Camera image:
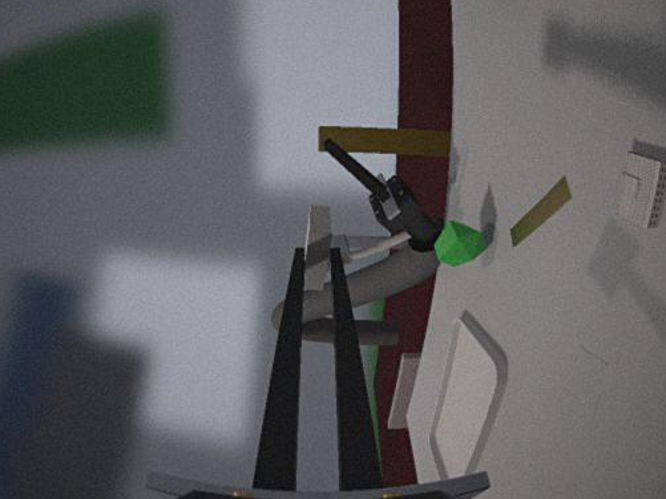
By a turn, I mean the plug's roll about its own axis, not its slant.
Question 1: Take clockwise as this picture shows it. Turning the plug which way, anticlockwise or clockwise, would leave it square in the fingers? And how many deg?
anticlockwise, 6°

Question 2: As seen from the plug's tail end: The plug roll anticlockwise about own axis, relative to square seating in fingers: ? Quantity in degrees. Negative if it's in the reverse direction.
-6

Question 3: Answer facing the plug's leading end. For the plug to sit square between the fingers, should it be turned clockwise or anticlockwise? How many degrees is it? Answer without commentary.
clockwise, 6°

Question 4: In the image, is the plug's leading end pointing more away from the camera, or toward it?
away

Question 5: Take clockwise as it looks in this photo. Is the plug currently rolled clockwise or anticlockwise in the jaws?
clockwise
